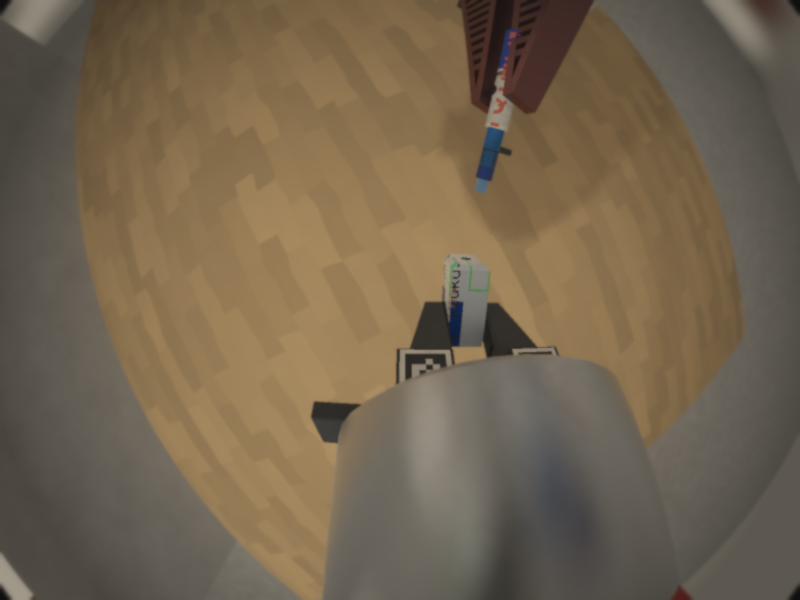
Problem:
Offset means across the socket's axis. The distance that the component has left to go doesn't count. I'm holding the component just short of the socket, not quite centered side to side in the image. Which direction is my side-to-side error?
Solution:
Rightward.

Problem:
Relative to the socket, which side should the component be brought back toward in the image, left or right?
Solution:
Left

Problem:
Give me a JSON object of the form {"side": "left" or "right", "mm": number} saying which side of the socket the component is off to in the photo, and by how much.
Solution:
{"side": "right", "mm": 4.1}

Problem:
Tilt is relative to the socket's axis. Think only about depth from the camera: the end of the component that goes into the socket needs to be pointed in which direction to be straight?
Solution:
Toward the camera

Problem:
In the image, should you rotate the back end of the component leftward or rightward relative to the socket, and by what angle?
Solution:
Leftward, 12°

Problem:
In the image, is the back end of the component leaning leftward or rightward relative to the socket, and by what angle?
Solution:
Rightward, 12°
